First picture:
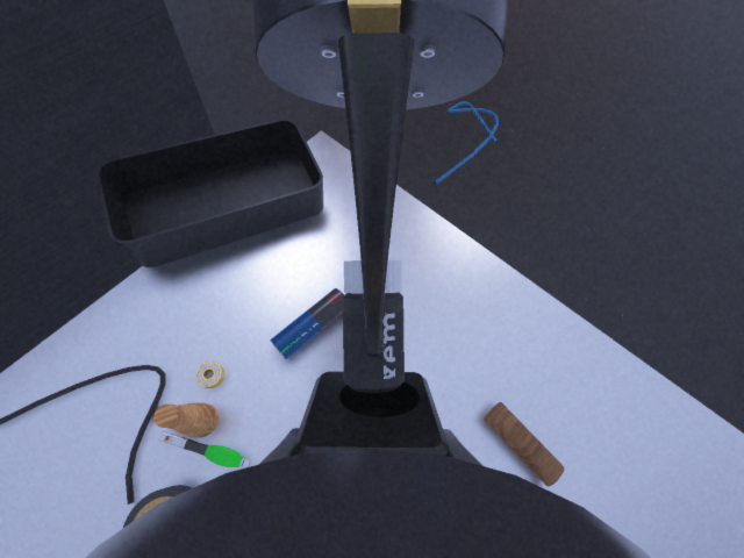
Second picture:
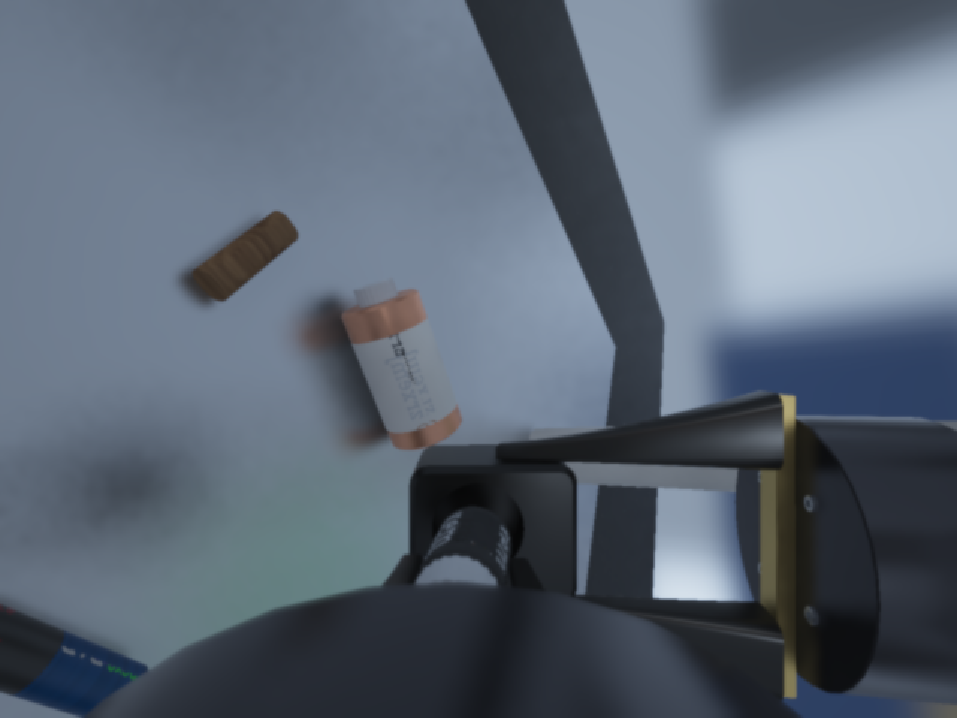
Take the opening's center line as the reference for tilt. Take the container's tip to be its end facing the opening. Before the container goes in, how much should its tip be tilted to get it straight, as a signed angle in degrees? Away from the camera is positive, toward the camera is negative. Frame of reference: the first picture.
+9°

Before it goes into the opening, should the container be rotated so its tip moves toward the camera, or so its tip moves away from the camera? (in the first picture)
It should be rotated so its tip moves away from the camera.

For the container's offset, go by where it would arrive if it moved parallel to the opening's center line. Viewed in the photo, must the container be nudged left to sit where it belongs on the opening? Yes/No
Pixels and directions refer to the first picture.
No

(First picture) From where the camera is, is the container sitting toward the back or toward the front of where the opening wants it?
back

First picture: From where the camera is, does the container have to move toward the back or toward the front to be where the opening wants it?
front

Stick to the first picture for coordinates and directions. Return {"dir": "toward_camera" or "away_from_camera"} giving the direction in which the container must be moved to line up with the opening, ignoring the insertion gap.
{"dir": "toward_camera"}
